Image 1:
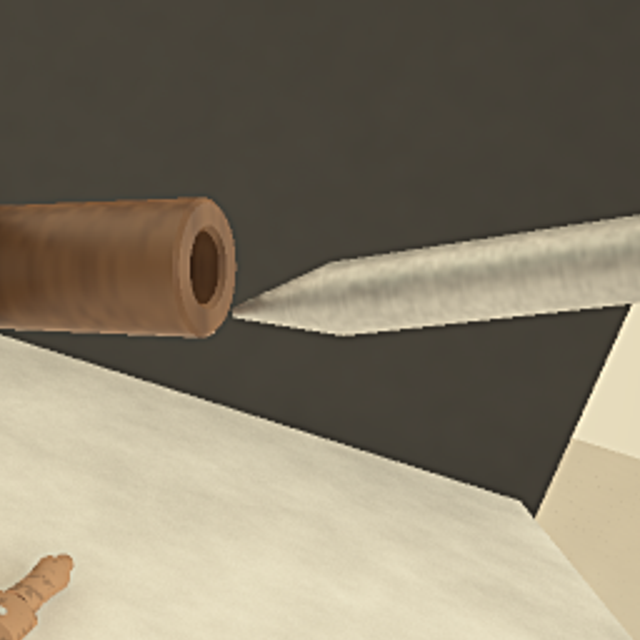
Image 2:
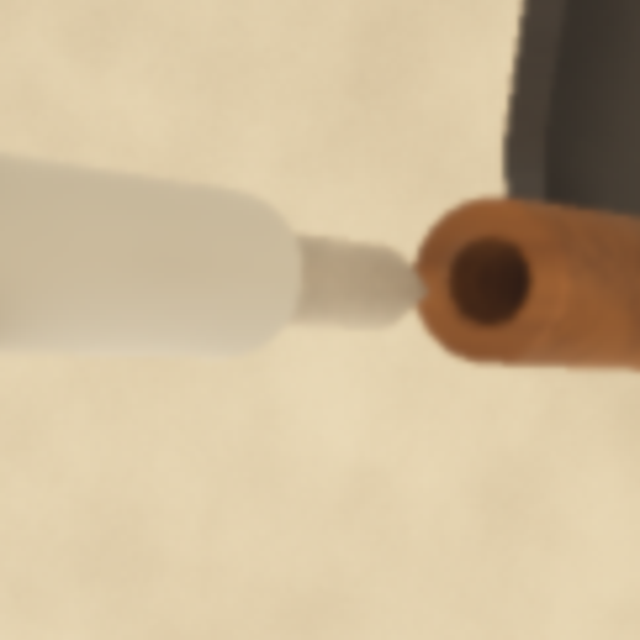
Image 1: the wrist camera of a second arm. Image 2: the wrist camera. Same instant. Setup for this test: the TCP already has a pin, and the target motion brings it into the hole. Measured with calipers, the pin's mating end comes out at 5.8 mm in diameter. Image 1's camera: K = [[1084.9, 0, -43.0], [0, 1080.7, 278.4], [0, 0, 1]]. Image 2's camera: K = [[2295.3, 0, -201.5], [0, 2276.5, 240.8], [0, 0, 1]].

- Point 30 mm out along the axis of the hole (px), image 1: (636, 268)
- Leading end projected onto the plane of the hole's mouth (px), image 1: (215, 312)
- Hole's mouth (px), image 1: (208, 267)
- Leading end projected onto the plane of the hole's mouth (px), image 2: (433, 292)
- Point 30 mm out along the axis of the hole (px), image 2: (236, 256)
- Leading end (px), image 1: (234, 312)
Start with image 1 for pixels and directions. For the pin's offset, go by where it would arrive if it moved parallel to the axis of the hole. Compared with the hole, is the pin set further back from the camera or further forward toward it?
Further back
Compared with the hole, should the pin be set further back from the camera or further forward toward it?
Further forward
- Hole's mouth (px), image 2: (485, 280)
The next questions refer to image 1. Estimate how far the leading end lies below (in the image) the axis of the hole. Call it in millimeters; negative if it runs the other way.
3.7
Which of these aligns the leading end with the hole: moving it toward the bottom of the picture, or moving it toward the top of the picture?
Up
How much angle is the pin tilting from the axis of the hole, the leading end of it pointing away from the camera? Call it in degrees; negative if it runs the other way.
1
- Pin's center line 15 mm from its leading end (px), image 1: (423, 287)
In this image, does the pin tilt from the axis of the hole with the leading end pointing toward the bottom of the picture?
Yes
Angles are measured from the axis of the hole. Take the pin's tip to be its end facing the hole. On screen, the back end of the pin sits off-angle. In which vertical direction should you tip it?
Down
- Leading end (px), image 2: (421, 291)
